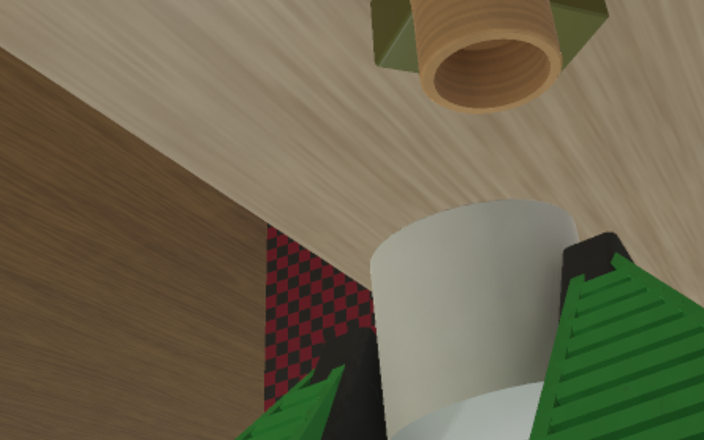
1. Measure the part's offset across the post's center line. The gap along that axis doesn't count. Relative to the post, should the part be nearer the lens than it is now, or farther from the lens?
Farther
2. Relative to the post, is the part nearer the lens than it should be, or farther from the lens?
Nearer
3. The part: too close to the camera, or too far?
Too close
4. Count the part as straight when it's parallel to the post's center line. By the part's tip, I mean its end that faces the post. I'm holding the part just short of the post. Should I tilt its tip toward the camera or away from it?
Away from the camera.
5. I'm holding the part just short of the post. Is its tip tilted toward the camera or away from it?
Toward the camera.
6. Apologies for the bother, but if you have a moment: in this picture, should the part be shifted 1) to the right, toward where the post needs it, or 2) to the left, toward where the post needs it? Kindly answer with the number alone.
1
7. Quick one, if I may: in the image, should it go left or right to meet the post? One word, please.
right
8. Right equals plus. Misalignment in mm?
-6.4 mm
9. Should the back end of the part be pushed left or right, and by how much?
Left, 2°
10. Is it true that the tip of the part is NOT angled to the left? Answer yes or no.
no
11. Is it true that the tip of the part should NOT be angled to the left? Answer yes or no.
yes
